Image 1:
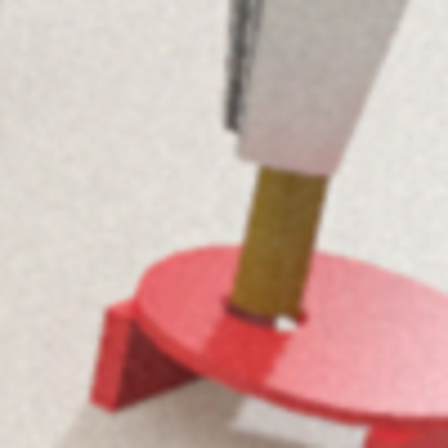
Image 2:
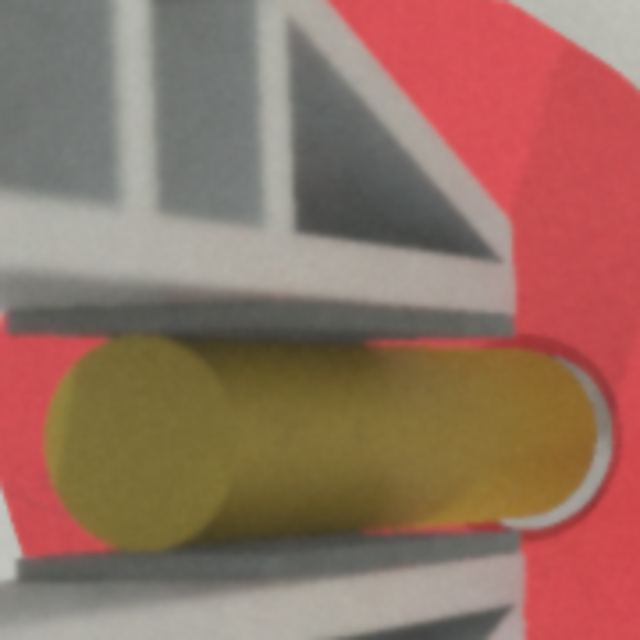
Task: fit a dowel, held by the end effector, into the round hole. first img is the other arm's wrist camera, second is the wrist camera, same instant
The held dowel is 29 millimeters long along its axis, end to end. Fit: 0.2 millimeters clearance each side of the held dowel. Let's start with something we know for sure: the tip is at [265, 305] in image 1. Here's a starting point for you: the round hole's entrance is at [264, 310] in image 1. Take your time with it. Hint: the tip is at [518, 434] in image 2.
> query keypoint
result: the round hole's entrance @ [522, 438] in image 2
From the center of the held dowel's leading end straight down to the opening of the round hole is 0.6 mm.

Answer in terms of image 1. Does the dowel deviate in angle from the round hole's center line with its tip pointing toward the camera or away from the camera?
toward

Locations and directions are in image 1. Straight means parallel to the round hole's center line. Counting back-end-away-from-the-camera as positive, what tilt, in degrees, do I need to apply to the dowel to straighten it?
-7 degrees

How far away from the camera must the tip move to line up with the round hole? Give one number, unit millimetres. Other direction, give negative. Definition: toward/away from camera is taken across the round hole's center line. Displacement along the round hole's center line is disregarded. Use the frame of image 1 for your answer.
0
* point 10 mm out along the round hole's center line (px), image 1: [284, 209]
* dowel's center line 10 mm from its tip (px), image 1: [288, 200]
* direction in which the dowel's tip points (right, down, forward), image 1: [-0.13, 0.95, 0.29]
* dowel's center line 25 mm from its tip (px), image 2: [199, 442]
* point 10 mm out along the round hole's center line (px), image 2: [421, 406]
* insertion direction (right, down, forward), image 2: [0.26, 0.05, 0.96]
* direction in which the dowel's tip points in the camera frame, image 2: [0.29, -0.07, 0.95]
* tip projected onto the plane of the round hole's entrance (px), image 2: [523, 435]
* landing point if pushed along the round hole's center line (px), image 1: [264, 310]
